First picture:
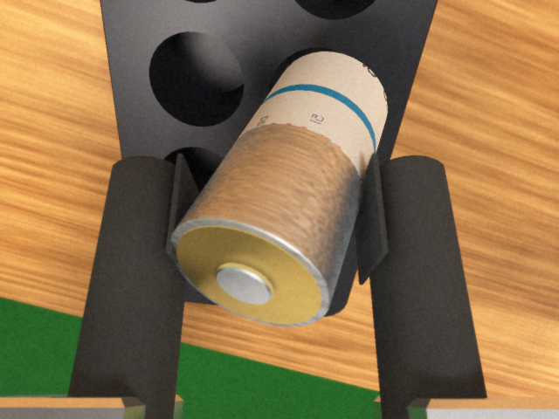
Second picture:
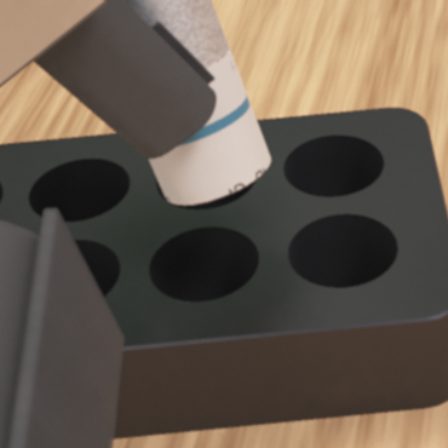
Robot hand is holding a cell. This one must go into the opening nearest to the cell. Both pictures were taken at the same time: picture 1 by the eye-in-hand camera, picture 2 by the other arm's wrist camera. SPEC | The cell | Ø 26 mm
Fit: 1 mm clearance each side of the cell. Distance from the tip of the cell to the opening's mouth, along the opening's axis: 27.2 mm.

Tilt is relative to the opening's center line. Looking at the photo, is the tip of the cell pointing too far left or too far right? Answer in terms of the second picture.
It's pointing too far right.

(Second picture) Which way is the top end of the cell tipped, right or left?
It's tipped left.

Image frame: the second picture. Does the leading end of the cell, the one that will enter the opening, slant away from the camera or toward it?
toward

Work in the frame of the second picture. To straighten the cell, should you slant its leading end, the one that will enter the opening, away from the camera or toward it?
away

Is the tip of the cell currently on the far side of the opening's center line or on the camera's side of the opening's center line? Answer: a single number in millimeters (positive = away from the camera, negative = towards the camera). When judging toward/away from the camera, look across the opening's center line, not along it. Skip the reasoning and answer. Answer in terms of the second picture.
-2.8
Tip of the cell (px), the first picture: [330, 105]
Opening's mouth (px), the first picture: [315, 96]
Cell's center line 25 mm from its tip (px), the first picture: [296, 175]
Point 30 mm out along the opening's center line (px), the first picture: [317, 141]
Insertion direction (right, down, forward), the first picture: [0.05, -0.58, 0.81]
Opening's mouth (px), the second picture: [204, 262]
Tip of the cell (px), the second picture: [218, 178]
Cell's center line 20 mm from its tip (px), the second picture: [185, 98]
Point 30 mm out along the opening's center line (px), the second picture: [182, 167]
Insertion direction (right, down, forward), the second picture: [0.06, 0.68, 0.73]
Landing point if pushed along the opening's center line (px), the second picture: [235, 264]
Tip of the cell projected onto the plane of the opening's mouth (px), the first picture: [325, 70]

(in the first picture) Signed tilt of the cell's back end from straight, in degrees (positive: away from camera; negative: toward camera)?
+9°

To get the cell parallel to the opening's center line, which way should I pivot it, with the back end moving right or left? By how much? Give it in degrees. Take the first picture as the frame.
18 deg right

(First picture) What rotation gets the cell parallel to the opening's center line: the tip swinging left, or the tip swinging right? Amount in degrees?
18 deg left
